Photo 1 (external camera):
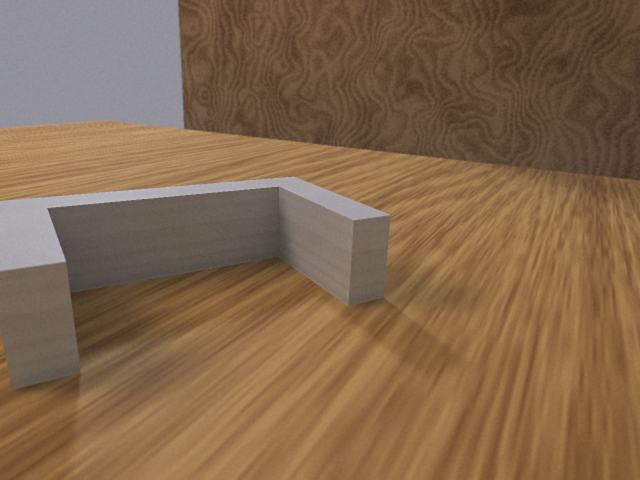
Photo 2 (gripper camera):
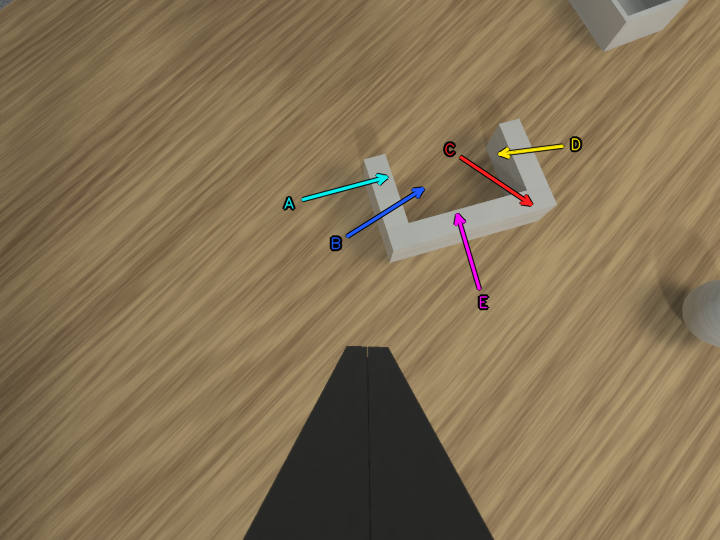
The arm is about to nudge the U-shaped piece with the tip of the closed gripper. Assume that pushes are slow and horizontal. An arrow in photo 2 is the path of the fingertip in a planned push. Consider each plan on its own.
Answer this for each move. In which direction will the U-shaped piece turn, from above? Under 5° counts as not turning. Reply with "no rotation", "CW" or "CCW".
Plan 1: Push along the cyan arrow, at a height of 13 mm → CW
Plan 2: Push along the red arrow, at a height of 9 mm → CW
